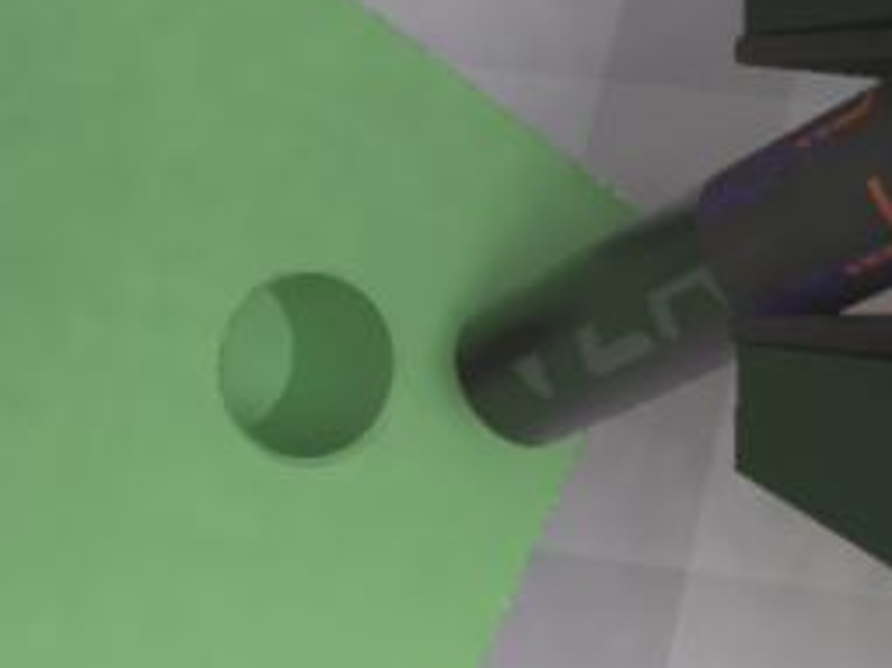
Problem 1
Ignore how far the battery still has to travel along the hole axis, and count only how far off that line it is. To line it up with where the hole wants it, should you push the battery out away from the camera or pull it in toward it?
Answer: Pull in
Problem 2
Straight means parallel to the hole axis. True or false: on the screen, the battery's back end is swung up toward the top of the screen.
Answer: True
